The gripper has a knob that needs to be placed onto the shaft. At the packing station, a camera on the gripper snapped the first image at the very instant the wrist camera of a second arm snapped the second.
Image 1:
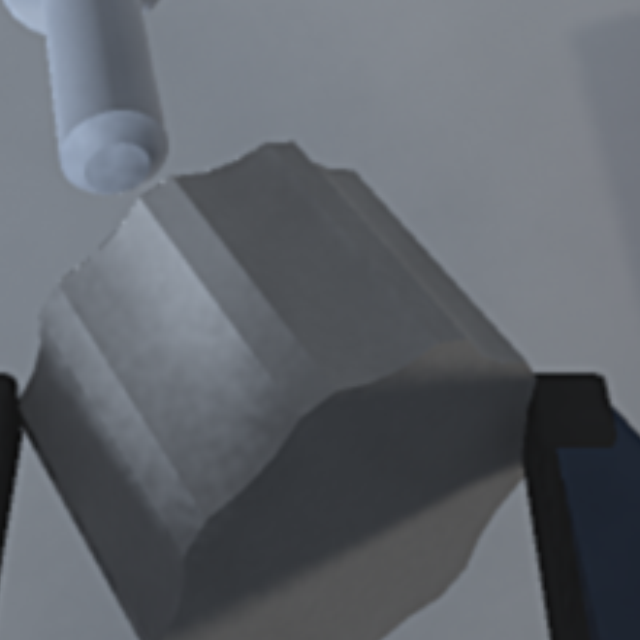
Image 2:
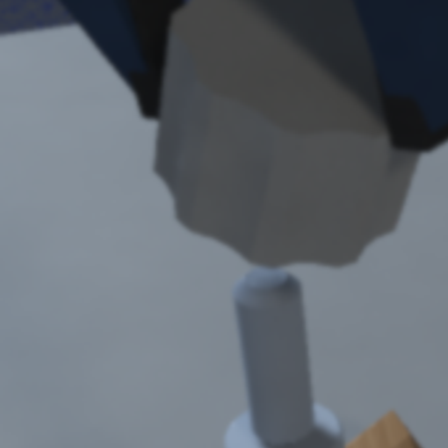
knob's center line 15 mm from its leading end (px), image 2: (302,84)
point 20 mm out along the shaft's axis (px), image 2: (249,136)

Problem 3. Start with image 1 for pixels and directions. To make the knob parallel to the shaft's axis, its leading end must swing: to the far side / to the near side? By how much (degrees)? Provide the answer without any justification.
3 degrees to the far side

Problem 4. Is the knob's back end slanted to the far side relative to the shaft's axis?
yes

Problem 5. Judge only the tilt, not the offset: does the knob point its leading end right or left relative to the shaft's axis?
left

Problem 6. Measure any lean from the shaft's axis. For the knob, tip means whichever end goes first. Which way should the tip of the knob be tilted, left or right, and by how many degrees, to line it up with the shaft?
Right, 20 degrees
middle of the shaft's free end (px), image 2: (265,277)
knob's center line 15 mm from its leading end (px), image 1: (314,464)
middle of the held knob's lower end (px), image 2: (280,181)

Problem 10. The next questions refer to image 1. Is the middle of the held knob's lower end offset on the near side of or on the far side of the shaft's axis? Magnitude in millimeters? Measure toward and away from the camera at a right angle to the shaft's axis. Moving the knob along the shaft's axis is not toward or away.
1 mm to the far side
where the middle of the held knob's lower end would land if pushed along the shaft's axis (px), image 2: (291,288)
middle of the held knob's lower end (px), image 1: (202,309)
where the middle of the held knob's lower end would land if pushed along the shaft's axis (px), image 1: (172,161)
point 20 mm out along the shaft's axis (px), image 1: (149,370)
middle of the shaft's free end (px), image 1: (117,168)
